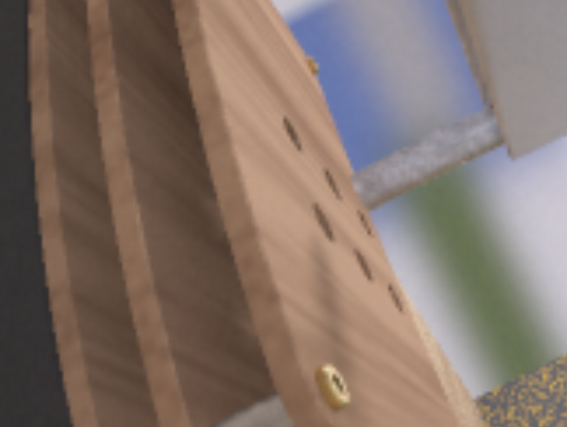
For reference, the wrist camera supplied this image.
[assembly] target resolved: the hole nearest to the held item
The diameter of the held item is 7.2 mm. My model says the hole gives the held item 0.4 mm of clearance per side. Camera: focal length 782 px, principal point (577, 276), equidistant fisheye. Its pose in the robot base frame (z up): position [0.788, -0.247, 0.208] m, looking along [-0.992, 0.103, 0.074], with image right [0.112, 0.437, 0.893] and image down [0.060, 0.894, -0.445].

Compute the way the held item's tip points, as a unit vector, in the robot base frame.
[0.00, 0.00, -1.00]
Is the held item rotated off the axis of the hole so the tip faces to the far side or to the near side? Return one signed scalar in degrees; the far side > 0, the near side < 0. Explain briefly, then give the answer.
If it were straight, the held item would be seen about 83° from end-on
It's seen about 83° from end-on
Its rear end leans 83 - 83 = 0°
Final answer: 0
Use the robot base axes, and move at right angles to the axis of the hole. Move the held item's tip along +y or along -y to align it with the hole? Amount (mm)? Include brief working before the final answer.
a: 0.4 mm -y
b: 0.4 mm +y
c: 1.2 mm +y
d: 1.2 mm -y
Move toward the bottom of the picture ≈ 1.7 mm, along [-0.11, 0.99, 0.00]
Move to the far side ≈ 4.4 mm, along [-0.99, -0.11, 0.00]
y: 1.7 × 0.99 + 4.4 × -0.11 = 1.2 mm
Final answer: c
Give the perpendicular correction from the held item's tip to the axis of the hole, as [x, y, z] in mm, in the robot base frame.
[-4.5, 1.2, 0.0]
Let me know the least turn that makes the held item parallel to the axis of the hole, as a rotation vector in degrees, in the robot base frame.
[0, 0, 0]
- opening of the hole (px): (323, 222)
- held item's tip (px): (360, 193)
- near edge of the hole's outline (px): (320, 224)
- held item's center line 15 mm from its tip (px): (436, 154)
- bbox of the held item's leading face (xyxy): [350, 174, 369, 211]
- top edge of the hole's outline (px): (313, 202)
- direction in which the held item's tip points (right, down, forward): [-0.89, 0.44, -0.07]
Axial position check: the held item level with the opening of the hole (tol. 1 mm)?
no
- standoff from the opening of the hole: 9.0 mm
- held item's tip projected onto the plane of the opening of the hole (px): (315, 216)
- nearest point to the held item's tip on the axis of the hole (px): (367, 200)
